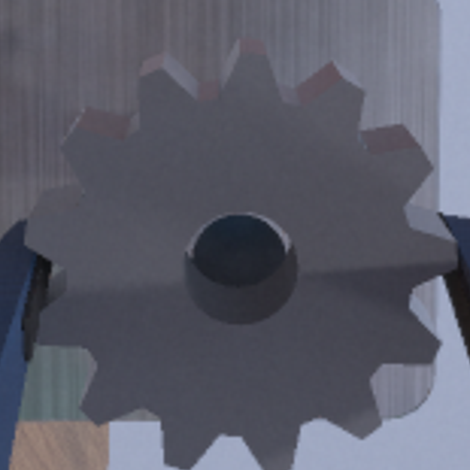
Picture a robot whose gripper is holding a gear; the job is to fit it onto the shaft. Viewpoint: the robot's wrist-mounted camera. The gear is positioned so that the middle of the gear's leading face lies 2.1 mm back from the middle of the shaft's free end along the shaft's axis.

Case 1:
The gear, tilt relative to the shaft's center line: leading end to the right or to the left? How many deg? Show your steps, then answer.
Leading end at (237, 235)
10 mm back along its center line: (239, 259)
If it were straight, that would be at (239, 259)
The difference has a component of 0.0 px to the right
At about 8.84 px/mm, that's 0.0 / 8.84 = 0.0 mm
Its back end leans asin(0.0 / 10) = 0° that way
Final answer: 0°

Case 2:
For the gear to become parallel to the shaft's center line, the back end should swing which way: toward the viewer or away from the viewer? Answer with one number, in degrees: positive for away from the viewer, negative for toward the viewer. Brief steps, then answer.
If it were straight, the gear would be seen about 15° from end-on
It's seen about 15° from end-on
Its back end leans 15 - 15 = 0°
Final answer: 0

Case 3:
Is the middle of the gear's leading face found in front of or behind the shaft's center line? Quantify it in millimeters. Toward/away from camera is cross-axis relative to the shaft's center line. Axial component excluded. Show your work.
Leading end at (237, 235), shaft at (239, 260)
Gap along the axis ≈ 2.1 mm
Pushed straight on, it lands at (237, 231)
Its miss has a component of 29.5 px toward the viewer
Scale that way ≈ 7.99 px/mm
Offset = 29.5 / 7.99 = 3.7 mm
Final answer: In front, 3.7 mm

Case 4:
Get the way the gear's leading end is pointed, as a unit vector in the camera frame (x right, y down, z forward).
[-0.01, -0.10, 0.99]

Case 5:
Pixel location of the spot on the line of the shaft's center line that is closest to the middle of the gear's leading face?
(239, 265)
